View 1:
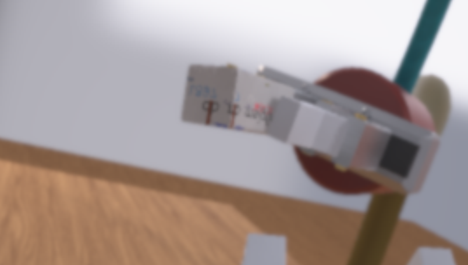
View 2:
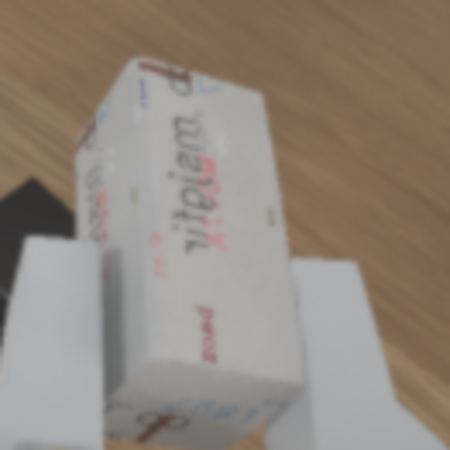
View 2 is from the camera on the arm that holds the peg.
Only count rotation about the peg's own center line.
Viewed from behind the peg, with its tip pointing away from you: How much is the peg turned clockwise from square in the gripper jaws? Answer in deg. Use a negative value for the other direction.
+14
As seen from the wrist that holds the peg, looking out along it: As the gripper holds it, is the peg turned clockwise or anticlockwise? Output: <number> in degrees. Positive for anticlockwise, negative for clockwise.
-14
